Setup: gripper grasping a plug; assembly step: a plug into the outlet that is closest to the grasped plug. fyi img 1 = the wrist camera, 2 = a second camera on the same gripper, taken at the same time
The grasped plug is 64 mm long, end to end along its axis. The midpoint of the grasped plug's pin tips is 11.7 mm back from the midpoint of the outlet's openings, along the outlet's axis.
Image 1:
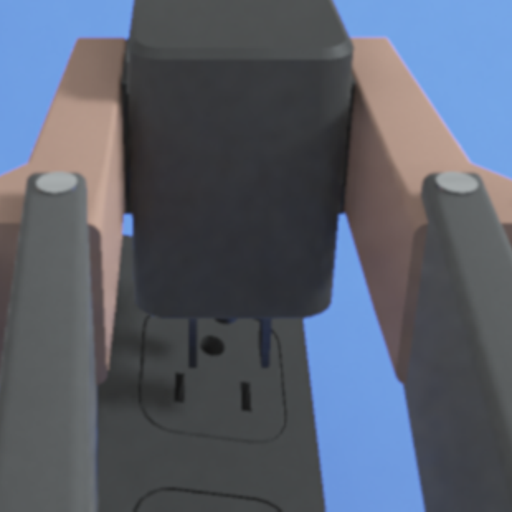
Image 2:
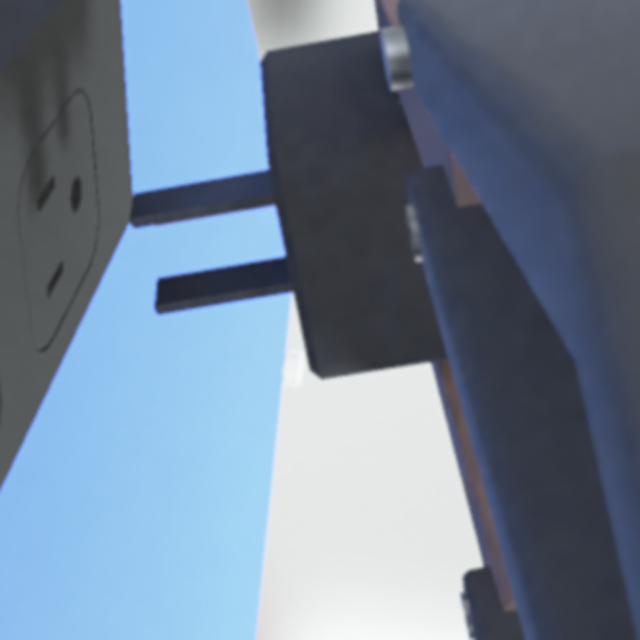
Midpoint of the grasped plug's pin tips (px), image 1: (226, 338)
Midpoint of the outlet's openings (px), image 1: (212, 369)
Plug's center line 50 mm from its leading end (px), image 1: (233, 90)
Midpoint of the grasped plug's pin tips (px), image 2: (146, 233)
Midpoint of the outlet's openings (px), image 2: (63, 216)
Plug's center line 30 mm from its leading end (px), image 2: (379, 192)
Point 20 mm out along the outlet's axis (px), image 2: (213, 228)
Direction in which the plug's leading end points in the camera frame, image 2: [-0.98, 0.17, 0.08]
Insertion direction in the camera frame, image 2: [-0.99, -0.07, 0.14]
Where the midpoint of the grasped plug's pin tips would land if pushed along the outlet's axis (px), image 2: (58, 225)
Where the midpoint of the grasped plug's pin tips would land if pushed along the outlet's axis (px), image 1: (213, 378)

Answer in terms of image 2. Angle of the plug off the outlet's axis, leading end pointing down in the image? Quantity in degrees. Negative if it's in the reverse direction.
14

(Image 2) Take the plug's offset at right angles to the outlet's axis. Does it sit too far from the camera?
No.

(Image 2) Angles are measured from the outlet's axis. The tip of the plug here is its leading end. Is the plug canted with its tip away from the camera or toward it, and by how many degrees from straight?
Tip toward the camera, 3°

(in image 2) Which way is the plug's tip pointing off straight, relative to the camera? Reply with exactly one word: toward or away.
toward

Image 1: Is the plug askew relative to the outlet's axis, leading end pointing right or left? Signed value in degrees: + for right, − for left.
13
